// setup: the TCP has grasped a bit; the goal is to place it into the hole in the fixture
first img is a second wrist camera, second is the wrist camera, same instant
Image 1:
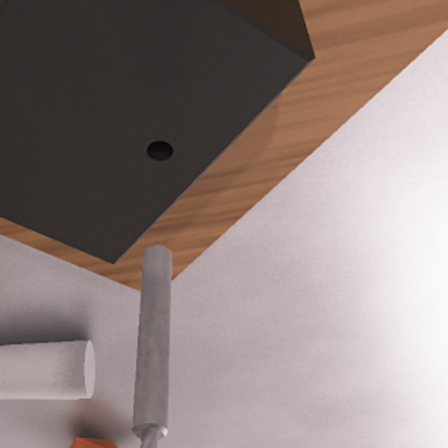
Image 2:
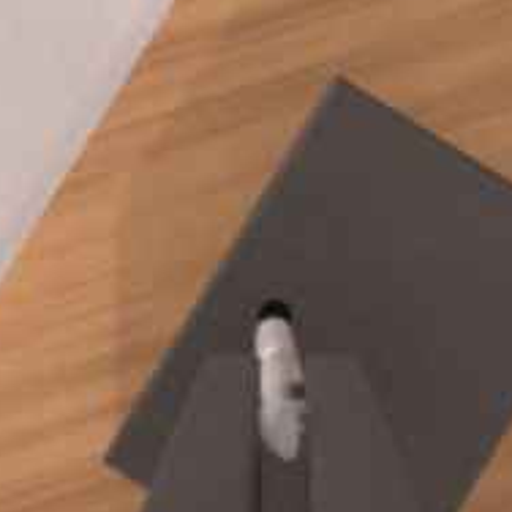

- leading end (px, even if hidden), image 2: (274, 336)
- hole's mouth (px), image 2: (275, 316)
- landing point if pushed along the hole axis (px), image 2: (274, 311)

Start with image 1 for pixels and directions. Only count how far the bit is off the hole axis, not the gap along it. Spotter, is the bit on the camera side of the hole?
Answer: No
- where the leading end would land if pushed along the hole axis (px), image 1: (160, 154)

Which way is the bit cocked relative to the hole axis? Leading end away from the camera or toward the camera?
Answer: toward

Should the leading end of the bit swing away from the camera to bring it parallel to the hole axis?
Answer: yes
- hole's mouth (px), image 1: (159, 151)
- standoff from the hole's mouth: 21 mm
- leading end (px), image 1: (157, 252)
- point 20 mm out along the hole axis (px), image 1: (157, 243)
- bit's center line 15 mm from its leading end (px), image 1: (153, 347)
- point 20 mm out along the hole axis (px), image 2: (274, 341)
